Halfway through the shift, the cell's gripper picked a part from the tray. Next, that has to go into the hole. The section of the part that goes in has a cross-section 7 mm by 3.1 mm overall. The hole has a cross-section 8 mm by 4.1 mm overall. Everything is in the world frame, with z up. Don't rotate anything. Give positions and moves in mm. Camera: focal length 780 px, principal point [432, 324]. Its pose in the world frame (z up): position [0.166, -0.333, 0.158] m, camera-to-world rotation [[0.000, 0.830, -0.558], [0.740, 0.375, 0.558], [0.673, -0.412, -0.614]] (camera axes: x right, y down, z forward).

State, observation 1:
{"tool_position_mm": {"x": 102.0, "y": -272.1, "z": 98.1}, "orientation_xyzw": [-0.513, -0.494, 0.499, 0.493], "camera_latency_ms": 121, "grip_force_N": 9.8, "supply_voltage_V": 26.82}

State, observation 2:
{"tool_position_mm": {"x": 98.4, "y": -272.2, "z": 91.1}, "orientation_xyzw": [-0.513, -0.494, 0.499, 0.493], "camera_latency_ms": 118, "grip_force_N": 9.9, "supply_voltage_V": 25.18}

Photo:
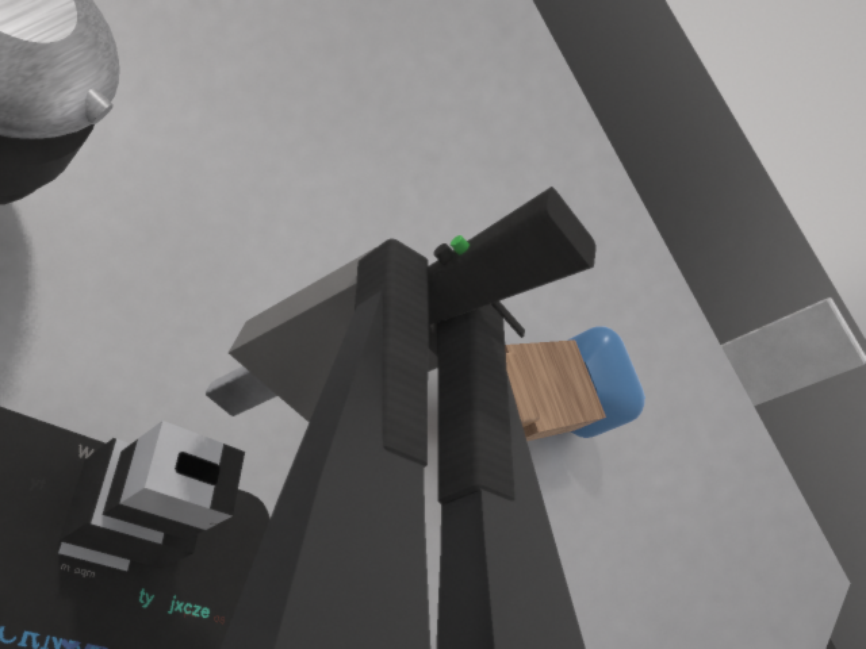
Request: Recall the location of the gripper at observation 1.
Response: {"x": 102.0, "y": -272.1, "z": 98.1}
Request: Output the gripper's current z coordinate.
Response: 91.1
